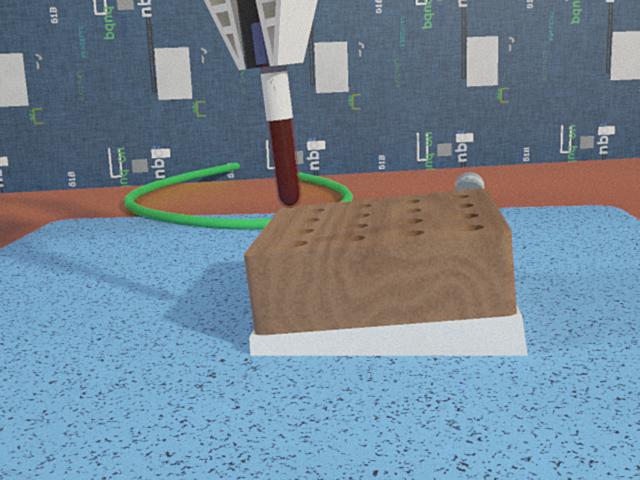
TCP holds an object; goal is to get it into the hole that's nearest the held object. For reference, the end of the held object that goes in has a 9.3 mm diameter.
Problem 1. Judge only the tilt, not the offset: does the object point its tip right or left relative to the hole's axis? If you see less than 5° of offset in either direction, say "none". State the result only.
none
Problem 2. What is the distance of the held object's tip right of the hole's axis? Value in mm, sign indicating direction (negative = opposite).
0.2
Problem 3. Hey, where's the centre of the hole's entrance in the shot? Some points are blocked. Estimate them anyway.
[295, 244]
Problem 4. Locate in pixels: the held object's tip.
[290, 207]
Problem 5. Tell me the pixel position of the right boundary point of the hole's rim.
[308, 242]
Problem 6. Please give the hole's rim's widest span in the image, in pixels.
26 px
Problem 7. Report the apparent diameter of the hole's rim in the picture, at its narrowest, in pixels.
6 px
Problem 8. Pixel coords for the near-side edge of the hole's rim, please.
[295, 246]
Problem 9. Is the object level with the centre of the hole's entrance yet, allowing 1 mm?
no
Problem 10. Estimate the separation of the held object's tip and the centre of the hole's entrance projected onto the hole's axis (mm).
13.9 mm
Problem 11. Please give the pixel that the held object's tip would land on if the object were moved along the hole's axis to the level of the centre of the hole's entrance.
[295, 243]
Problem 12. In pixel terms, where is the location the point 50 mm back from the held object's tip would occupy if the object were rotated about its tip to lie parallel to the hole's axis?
[273, 70]
